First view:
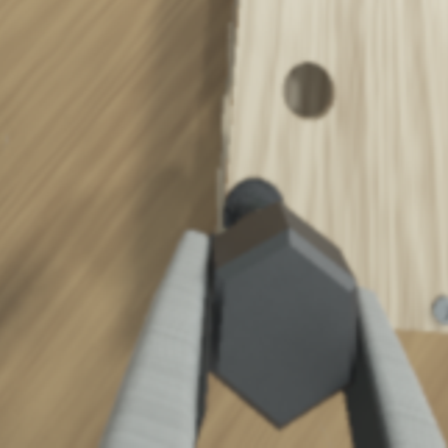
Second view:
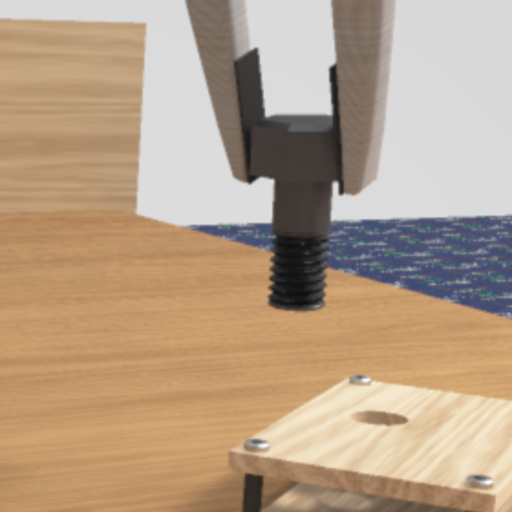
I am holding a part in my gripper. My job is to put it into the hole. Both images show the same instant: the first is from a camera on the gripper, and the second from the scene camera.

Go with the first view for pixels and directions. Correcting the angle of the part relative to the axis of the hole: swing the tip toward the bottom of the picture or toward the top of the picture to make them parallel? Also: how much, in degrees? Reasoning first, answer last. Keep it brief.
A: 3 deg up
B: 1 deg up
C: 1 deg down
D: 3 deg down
Tip at [253, 211]
30 mm back along its center line: [270, 273]
If it were straight, that would be at [272, 264]
The difference has a component of 9.0 px toward the bottom of the picture
At about 6.09 px/mm, that's 9.0 / 6.09 = 1.5 mm
Its tail end leans asin(1.5 / 30) = 3° that way, so its tip points toward the top of the picture
So: D
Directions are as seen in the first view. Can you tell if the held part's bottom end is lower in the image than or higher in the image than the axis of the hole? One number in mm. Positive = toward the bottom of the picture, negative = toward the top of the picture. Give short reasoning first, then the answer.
Tip at [253, 211], hole at [309, 91]
Gap along the axis ≈ 33.4 mm
Pushed straight in, it lands at [239, 171]
Its miss has a component of 79.5 px toward the bottom of the picture
Scale that way ≈ 3.76 px/mm
Offset = 79.5 / 3.76 = 21.1 mm
So: 21.1
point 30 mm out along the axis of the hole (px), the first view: [332, 110]
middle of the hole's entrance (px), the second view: [379, 418]
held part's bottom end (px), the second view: [296, 305]
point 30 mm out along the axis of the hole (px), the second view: [390, 313]
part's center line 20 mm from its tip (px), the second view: [300, 231]
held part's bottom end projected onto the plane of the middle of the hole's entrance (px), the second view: [286, 424]
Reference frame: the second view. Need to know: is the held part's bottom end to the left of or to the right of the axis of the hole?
left
